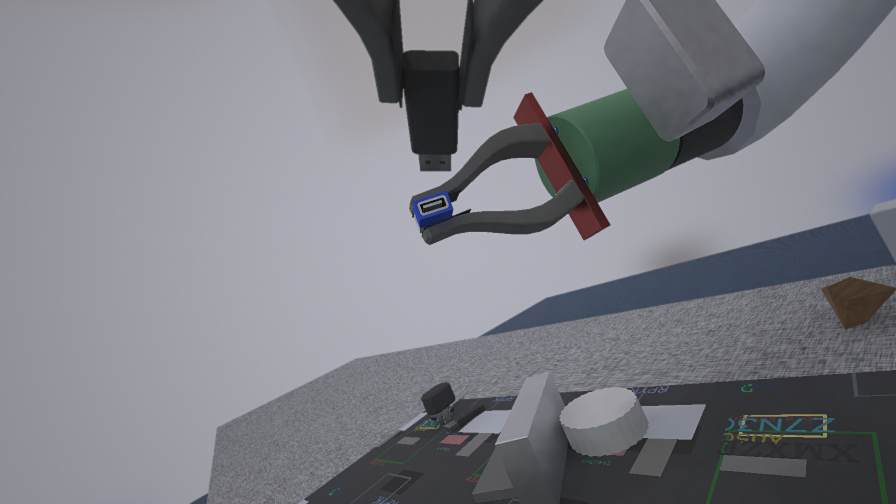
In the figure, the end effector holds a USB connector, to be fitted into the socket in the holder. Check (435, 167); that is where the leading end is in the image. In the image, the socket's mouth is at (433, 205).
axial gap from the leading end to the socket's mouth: 41.3 mm
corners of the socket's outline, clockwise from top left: (419, 204), (443, 197), (446, 205), (422, 213)
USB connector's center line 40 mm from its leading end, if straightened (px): (439, 102)

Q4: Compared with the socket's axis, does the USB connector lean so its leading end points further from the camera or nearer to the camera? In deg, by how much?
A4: nearer, 11 degrees

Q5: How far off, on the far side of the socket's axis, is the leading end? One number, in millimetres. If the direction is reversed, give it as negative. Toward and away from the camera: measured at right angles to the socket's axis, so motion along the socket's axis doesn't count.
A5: -0.2

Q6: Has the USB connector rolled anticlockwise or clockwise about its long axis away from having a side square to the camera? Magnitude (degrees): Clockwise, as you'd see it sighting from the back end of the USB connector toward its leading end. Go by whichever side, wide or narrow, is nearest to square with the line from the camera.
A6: clockwise, 3 degrees
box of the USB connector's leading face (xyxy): [419, 162, 451, 171]

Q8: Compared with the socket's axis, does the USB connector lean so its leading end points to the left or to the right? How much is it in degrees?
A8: right, 4 degrees

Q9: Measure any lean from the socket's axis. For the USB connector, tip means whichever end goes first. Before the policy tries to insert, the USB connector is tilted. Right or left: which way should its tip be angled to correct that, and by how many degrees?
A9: Left, 4 degrees
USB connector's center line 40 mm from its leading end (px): (431, 80)
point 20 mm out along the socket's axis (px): (434, 188)
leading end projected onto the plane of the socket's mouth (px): (433, 205)

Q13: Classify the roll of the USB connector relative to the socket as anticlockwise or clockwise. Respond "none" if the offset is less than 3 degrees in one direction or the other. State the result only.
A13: clockwise

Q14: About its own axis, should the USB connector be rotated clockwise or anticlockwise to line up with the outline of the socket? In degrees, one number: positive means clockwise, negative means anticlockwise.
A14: -21
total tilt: 12 degrees
